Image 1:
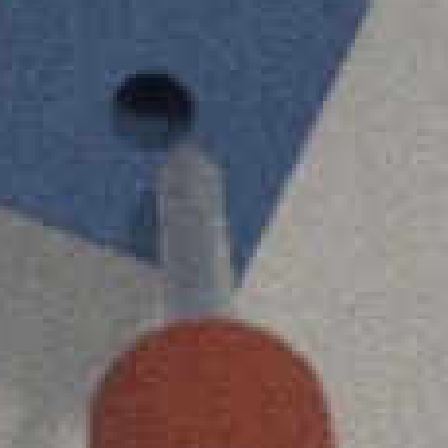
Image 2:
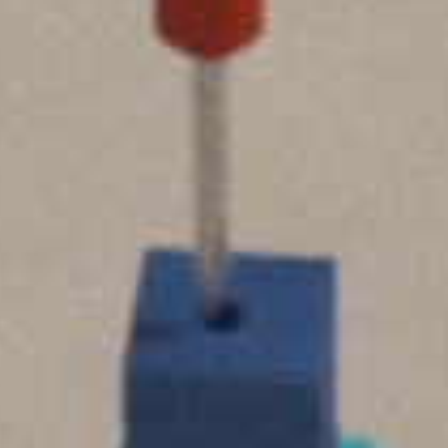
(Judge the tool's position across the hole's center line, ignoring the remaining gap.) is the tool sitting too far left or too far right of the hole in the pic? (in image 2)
too far left
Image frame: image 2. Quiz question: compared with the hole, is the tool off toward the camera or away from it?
Toward it
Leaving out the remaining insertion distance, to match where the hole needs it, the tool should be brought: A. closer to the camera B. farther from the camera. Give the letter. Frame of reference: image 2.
B
